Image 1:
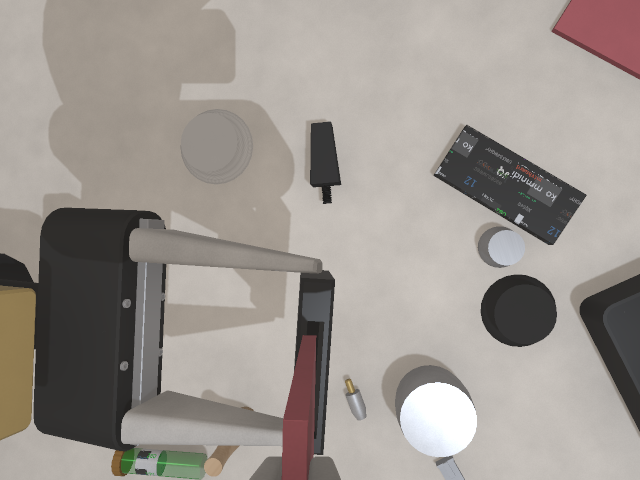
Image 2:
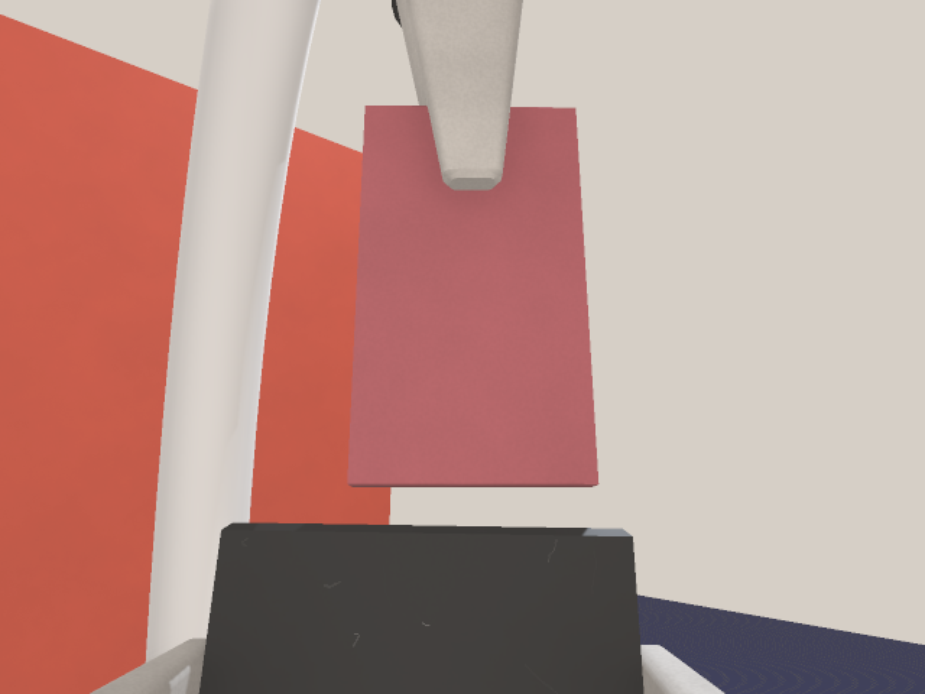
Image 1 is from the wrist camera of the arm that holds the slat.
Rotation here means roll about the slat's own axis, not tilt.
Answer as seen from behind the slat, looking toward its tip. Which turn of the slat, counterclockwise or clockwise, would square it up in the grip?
counterclockwise
